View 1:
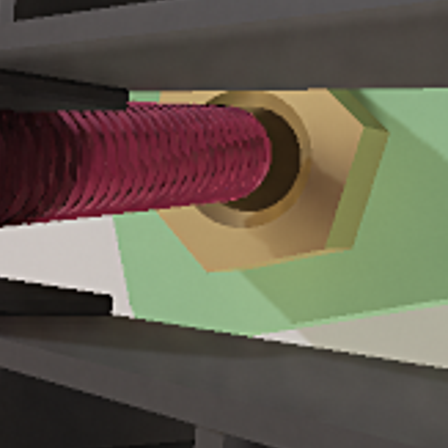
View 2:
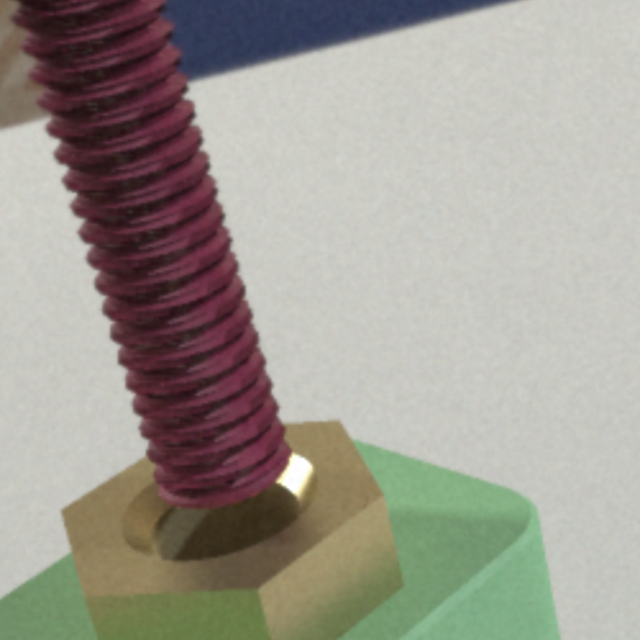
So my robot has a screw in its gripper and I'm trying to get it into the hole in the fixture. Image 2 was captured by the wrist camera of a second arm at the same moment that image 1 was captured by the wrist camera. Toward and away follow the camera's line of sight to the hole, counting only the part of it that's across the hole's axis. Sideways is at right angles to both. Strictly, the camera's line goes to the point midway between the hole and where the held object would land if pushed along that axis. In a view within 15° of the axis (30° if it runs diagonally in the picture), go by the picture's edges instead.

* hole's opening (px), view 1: (241, 158)
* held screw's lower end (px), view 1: (226, 153)
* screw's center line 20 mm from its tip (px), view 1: (149, 155)
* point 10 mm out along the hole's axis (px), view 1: (207, 154)
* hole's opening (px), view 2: (220, 502)
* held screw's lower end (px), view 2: (226, 476)
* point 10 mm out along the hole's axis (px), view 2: (194, 405)
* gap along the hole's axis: 2 mm
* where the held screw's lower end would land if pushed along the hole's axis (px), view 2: (233, 499)
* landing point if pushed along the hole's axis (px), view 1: (234, 154)

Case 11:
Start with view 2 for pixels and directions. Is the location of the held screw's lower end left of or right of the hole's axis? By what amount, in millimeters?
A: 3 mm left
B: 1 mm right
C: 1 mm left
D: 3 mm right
B

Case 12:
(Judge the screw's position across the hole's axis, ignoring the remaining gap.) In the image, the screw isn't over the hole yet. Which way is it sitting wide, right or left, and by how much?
Right, 1 mm

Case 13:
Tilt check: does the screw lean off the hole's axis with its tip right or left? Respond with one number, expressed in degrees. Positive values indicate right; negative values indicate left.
1

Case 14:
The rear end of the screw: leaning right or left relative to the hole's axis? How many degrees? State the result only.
1 degree left

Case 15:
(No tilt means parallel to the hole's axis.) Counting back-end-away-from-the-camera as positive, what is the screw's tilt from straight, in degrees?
4 degrees

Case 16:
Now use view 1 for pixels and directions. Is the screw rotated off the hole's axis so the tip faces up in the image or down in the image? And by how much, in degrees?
4 degrees up

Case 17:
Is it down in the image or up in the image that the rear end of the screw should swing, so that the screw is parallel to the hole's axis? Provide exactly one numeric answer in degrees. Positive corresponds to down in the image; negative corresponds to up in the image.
-4

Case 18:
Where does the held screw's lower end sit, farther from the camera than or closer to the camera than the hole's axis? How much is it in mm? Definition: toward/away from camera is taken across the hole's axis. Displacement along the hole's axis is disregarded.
1 mm farther

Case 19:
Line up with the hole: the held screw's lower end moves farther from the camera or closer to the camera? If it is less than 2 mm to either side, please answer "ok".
ok
